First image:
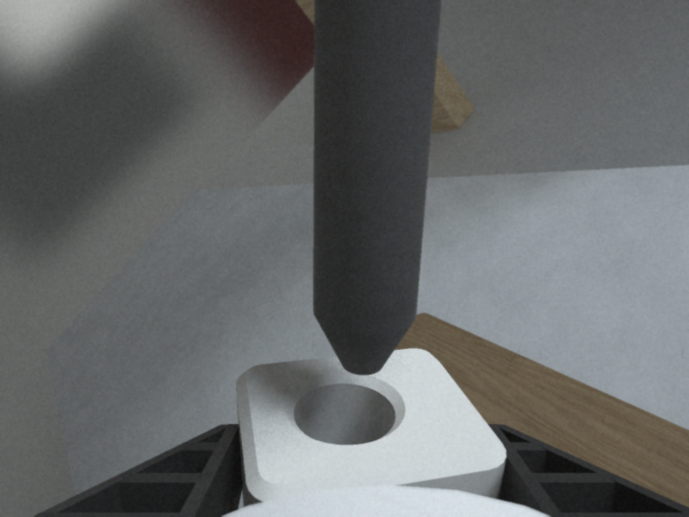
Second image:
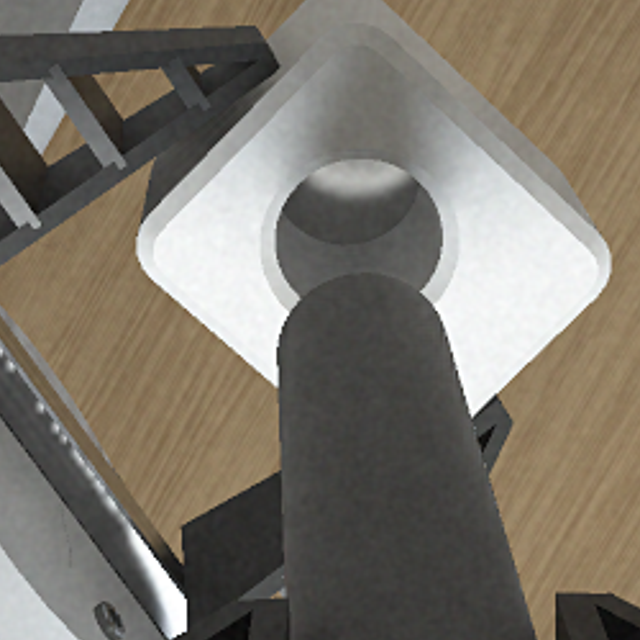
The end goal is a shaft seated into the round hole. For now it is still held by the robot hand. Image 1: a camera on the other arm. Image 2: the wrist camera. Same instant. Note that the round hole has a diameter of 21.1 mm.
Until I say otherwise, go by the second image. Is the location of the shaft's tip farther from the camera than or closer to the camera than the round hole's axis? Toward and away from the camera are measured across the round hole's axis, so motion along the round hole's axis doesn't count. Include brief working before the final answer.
The second image: tip at (356, 314), round hole at (360, 245)
The first image: tip at (362, 364), round hole at (344, 404)
Let g be the gap along the axis, d the offset away from the second image's camera, and s the offset to the right in the second image
s ≈ -1.9 mm
In the second image it looks 7.9 mm out along the axis: 0.34 g + 0.94 d + 0.01 s = 7.9
In the first image it looks 7.6 mm out along the axis: 0.81 g - 0.21 d + 0.54 s = 7.6
Solving: g = 11.7 mm, d = 4.2 mm
So: Farther
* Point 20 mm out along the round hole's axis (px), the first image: (347, 317)
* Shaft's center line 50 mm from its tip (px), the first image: (373, 92)
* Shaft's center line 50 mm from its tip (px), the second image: (392, 533)
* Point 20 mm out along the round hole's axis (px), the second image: (371, 306)
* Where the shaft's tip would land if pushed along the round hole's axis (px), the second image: (350, 278)
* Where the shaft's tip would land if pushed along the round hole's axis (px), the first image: (360, 414)

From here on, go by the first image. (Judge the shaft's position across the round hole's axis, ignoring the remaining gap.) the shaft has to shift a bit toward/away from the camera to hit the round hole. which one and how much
away, 3.2 mm

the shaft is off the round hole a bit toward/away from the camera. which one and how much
toward, 3.2 mm
